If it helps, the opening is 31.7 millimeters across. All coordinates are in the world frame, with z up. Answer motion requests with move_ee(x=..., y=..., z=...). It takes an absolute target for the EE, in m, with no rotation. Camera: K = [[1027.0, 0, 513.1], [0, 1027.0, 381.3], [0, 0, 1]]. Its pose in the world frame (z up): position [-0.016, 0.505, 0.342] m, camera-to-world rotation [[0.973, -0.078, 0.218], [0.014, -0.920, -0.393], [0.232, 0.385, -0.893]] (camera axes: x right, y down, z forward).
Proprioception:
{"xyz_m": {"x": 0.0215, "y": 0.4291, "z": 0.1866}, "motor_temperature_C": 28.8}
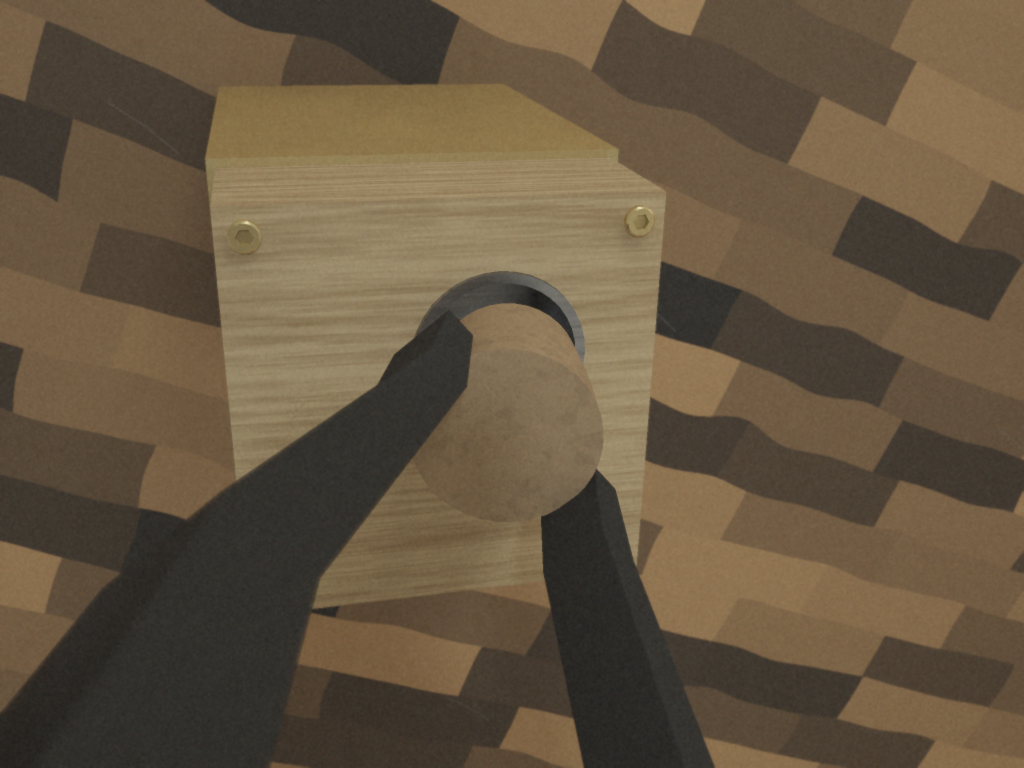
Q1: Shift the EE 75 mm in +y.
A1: move_ee(x=0.0215, y=0.5041, z=0.1866)
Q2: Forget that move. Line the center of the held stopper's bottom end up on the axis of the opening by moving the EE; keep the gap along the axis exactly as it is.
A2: move_ee(x=0.0219, y=0.4280, z=0.1866)
